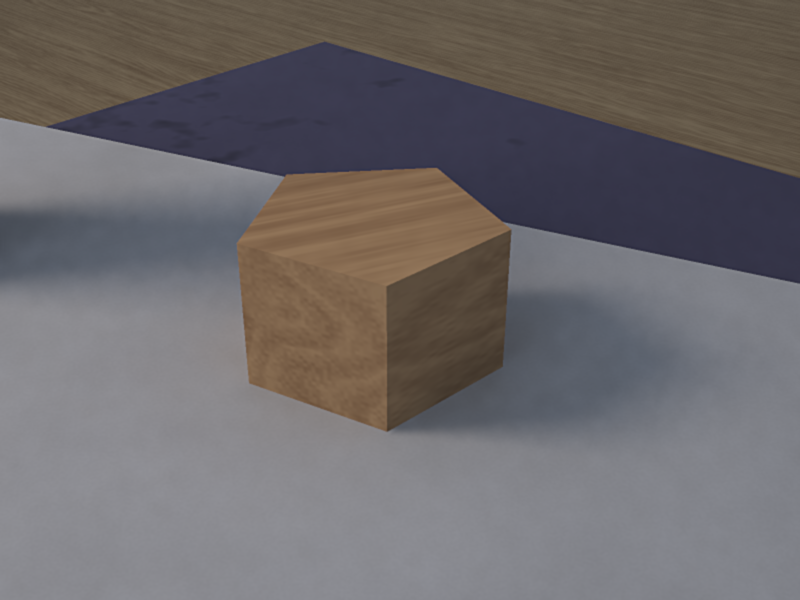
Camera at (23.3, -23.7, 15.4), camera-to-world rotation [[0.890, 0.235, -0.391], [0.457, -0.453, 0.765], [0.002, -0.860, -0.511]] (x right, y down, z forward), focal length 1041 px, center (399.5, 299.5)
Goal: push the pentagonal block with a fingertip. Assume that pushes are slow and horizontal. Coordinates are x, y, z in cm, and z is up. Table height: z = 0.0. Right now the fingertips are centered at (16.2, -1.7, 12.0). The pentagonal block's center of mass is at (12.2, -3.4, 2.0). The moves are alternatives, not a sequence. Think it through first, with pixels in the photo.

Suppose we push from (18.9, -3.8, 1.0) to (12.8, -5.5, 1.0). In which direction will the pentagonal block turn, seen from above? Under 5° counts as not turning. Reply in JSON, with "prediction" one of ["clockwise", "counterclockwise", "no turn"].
Center of mass: (372, 286)
Path: (617, 396) to (354, 366)
Looking along the push, its line passes 2.2 cm left of the center of mass.
Pushing on the left turns it clockwise.
Answer: {"prediction": "clockwise"}

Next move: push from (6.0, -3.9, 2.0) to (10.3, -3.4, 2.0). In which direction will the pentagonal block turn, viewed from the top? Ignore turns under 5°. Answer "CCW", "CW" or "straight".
Center of mass: (372, 286)
Path: (167, 243) to (311, 271)
Looking along the push, its line passes 0.2 cm left of the center of mass.
That leaves almost no lever to turn it.
Answer: straight

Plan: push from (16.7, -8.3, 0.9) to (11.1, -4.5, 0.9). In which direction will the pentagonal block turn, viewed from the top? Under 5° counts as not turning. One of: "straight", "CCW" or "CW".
Center of mass: (372, 286)
Path: (452, 486) to (316, 335)
Looking along the push, its line passes 1.5 cm left of the center of mass.
Pushing on the left turns it clockwise.
Answer: CW

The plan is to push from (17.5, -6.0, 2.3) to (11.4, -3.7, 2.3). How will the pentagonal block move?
Center of mass: (372, 286)
Path: (531, 384) to (339, 275)
Looking along the push, its line passes 0.6 cm left of the center of mass.
Pushing on the left turns it clockwise.
Answer: It slides, and turns clockwise by about 20° (seen from above).

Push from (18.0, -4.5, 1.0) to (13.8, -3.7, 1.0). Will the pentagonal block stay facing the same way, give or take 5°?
Center of mass: (372, 286)
Path: (570, 402) to (423, 339)
The line of the push goes through the center of mass.
That leaves almost no lever to turn it.
Answer: Yes.
